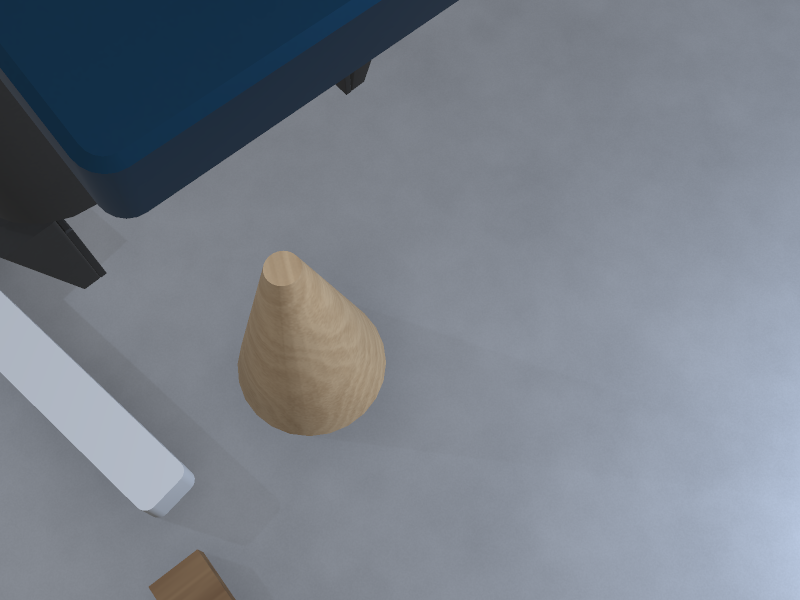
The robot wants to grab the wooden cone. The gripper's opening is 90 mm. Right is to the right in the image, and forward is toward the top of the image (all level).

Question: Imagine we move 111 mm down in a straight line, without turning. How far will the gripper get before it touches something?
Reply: About 92 mm
